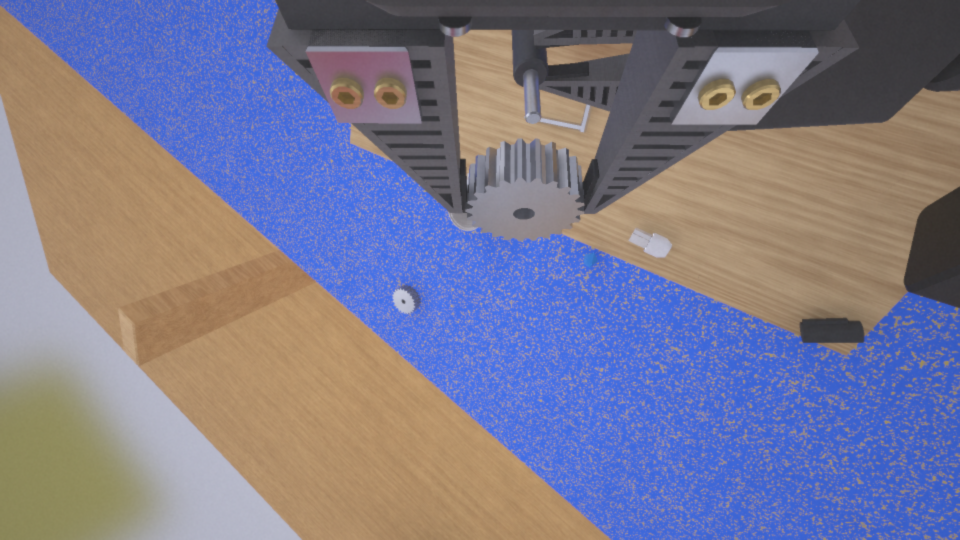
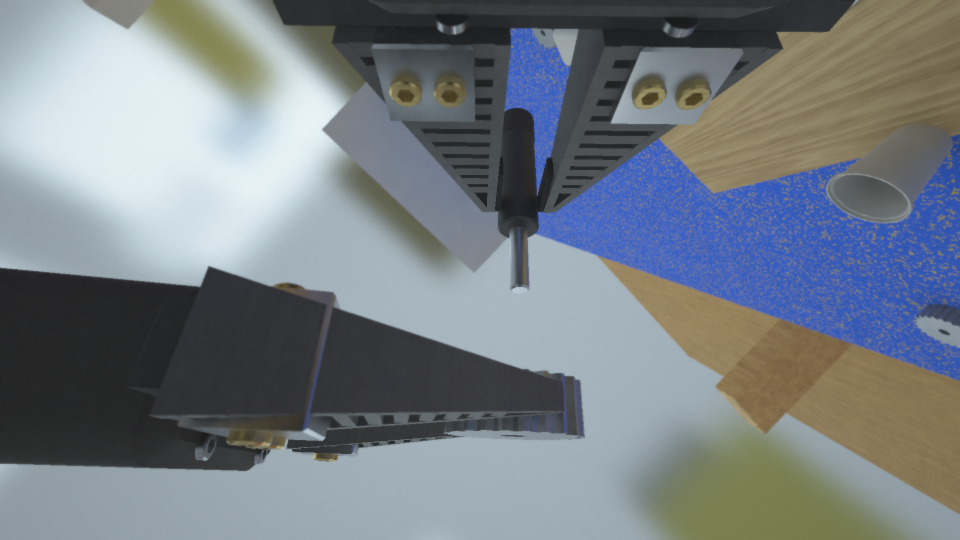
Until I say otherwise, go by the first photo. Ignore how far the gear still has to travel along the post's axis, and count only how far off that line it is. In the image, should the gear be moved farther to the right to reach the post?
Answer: Yes
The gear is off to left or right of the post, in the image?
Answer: Left
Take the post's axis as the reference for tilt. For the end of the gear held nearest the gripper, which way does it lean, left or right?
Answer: left
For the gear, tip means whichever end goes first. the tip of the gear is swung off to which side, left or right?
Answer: right
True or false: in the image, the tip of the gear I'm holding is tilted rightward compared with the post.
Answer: True
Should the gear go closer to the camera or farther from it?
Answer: Farther
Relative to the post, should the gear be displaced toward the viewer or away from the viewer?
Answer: Away from the viewer
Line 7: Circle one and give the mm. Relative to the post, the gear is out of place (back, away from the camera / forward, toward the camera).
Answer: Forward, toward the camera, 1.9 mm
